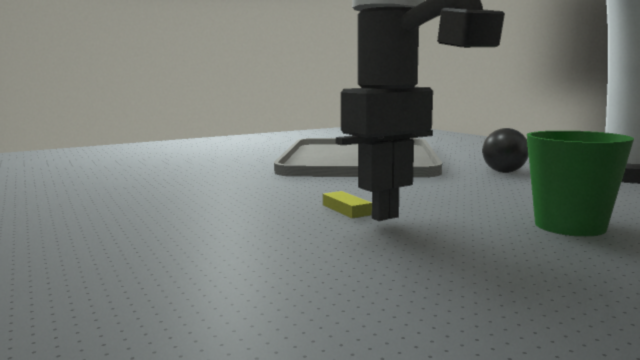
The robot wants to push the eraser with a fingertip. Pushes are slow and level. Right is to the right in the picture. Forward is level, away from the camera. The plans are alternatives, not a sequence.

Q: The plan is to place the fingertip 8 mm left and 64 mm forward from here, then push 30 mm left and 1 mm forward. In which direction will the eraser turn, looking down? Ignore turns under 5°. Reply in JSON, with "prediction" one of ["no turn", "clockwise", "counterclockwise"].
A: {"prediction": "counterclockwise"}

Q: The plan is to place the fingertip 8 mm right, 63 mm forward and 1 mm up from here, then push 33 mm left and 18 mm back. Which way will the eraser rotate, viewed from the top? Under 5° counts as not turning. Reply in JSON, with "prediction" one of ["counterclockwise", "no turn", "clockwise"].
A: {"prediction": "clockwise"}

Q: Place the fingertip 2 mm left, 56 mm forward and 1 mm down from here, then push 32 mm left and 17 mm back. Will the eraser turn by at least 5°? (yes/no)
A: yes

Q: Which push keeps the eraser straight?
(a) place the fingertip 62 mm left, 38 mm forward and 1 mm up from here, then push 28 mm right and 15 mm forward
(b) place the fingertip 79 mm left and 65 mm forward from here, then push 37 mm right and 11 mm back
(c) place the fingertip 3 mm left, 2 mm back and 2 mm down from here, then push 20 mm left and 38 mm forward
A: (c)

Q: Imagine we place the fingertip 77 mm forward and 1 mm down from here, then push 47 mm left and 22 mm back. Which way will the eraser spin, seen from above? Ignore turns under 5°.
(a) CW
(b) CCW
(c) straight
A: b

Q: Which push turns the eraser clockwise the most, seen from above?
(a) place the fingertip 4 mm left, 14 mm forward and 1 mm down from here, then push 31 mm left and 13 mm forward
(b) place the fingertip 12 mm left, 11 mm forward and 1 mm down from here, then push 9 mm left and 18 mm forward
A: (a)

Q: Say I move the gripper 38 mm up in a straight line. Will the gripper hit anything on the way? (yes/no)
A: no

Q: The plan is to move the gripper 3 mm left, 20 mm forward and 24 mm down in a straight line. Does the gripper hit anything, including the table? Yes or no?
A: Yes
